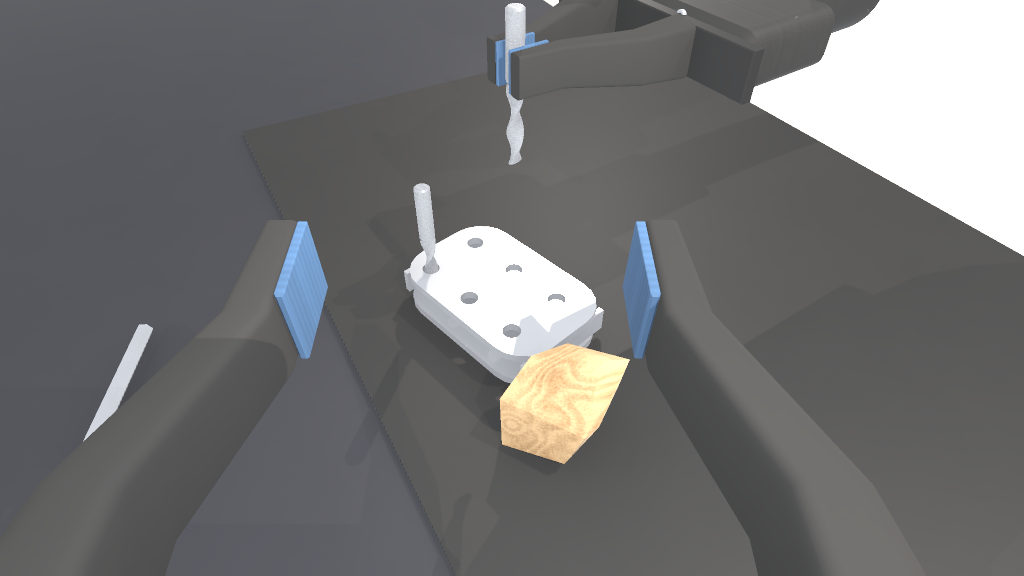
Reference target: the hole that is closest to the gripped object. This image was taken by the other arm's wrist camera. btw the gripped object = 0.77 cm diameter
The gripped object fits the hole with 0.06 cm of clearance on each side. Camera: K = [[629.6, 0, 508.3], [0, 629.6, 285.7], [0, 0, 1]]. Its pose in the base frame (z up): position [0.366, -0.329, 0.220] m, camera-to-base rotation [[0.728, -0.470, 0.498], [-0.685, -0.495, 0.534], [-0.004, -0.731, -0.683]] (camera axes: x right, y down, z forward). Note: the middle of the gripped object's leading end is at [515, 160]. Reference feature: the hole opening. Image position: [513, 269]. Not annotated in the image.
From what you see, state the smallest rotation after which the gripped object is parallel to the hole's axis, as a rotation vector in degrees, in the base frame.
[0, 0, 0]

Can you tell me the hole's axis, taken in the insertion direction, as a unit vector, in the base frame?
[0.00, 0.00, -1.00]

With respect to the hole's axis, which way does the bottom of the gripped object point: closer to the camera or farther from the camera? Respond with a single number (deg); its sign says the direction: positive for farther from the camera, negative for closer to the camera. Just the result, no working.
0
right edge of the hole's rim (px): [522, 269]
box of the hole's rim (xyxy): [505, 264, 522, 275]
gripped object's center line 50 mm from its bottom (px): [515, 51]
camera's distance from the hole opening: 32.7 cm
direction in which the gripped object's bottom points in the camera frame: [0.00, 0.73, 0.69]
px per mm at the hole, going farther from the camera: 1.3

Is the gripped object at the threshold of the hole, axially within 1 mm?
no
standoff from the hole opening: 65.3 mm
